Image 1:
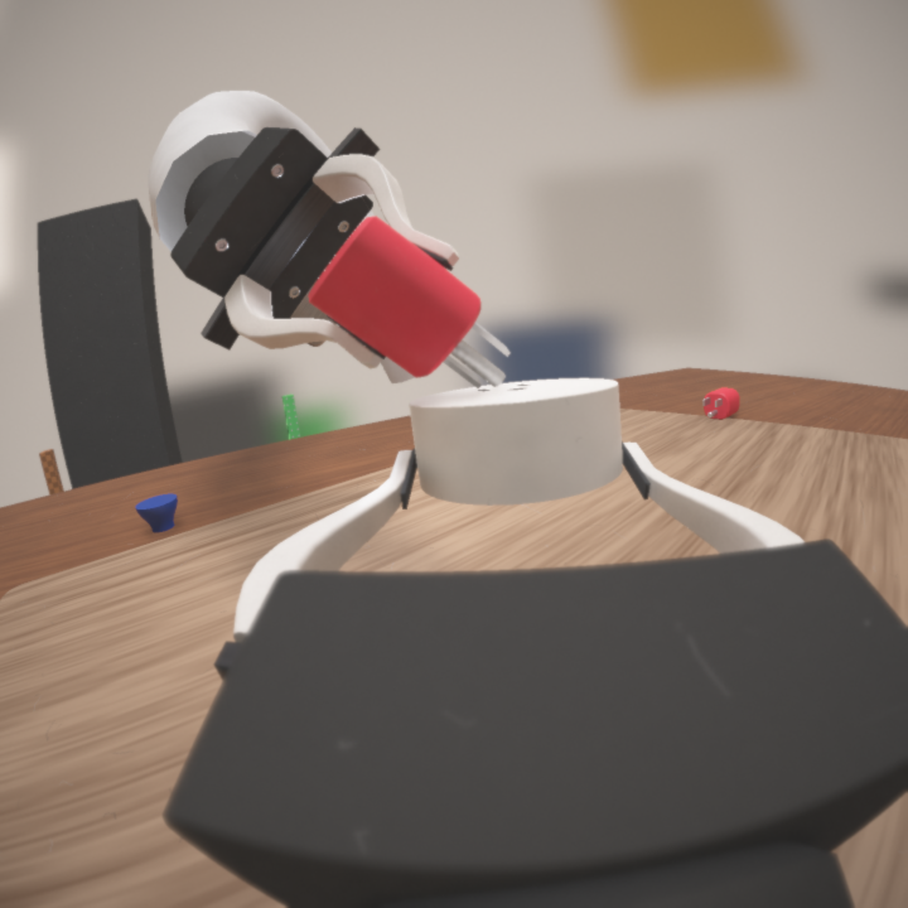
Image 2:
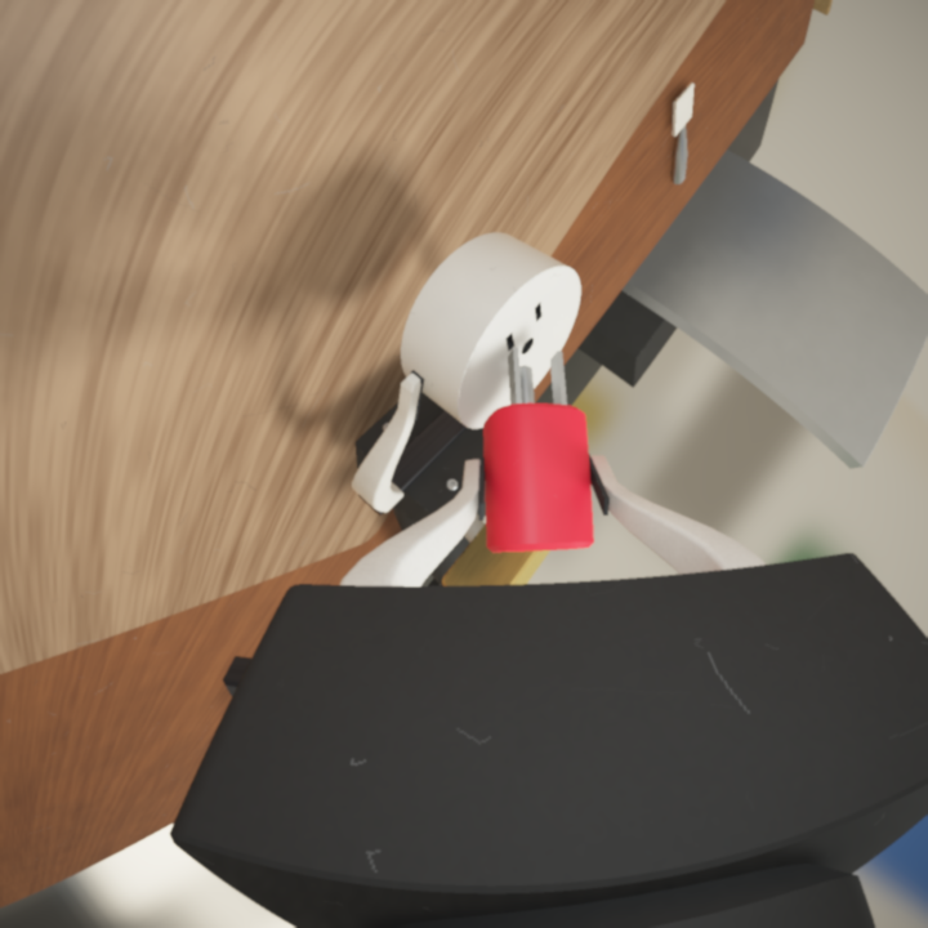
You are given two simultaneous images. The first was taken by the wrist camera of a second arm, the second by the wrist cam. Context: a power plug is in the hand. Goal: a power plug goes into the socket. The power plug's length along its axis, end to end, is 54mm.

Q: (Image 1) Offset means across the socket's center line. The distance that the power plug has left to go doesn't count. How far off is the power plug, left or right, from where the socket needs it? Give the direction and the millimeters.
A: 3.5 mm left
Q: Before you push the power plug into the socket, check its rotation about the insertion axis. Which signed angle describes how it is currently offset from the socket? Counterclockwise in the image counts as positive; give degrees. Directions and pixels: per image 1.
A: -18°
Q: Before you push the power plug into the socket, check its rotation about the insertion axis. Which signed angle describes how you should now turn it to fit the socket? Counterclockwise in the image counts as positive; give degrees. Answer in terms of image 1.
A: +18°
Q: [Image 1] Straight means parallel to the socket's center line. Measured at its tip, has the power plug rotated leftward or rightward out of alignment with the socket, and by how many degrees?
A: Rightward, 41°
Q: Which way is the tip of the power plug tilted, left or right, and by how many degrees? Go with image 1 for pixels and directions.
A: Right, 41 degrees
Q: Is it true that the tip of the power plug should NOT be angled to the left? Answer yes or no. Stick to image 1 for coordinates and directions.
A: no
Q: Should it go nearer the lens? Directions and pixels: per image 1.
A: No
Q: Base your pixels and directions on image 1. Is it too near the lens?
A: Yes
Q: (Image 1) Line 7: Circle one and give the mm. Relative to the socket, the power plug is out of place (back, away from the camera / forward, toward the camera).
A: Forward, toward the camera, 4.0 mm
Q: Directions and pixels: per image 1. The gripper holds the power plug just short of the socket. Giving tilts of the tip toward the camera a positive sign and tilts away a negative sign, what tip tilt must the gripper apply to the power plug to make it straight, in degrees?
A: +27°
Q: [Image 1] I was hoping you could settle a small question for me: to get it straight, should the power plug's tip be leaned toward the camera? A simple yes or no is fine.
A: Yes
